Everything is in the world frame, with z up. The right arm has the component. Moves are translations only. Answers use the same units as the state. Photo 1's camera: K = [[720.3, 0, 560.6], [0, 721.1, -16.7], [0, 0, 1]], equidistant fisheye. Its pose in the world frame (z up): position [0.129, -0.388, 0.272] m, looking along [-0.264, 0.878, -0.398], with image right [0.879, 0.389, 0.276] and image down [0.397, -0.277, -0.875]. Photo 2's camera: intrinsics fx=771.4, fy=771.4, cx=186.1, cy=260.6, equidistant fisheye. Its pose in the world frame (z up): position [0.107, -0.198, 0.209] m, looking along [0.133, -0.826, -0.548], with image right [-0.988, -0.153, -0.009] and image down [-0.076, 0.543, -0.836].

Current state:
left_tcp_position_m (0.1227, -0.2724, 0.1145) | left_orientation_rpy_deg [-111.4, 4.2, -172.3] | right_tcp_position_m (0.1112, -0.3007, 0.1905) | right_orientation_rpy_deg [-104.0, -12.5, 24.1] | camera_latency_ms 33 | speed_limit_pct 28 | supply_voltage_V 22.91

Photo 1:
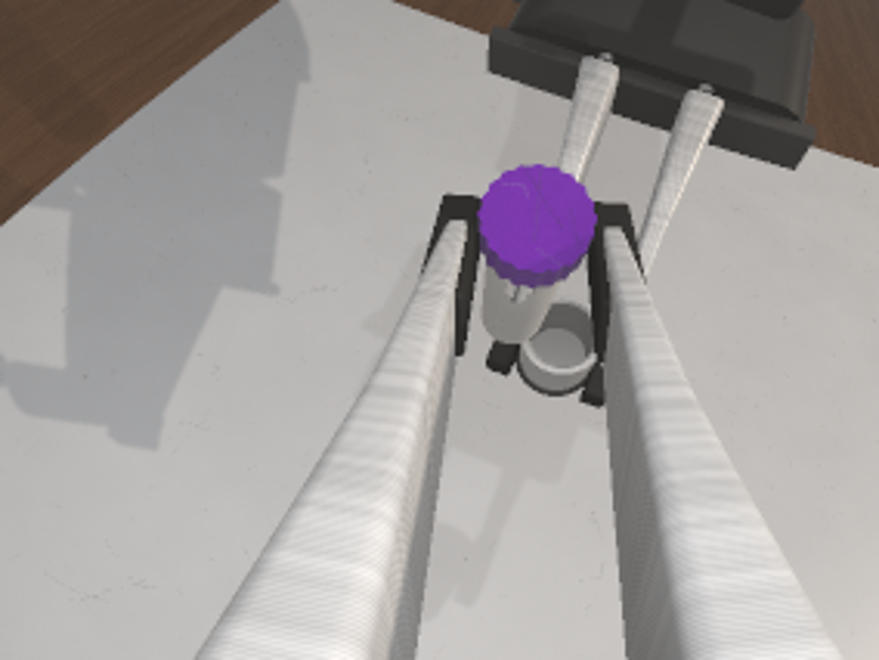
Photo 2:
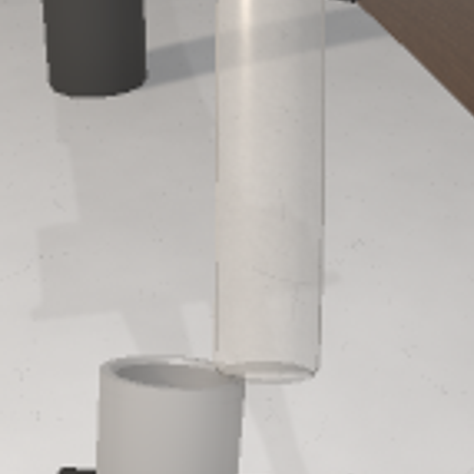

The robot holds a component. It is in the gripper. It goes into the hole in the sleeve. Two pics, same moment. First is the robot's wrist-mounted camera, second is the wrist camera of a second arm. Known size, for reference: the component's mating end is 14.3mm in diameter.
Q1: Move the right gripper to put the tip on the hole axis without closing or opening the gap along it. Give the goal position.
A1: (0.1237, -0.2989, 0.1915)
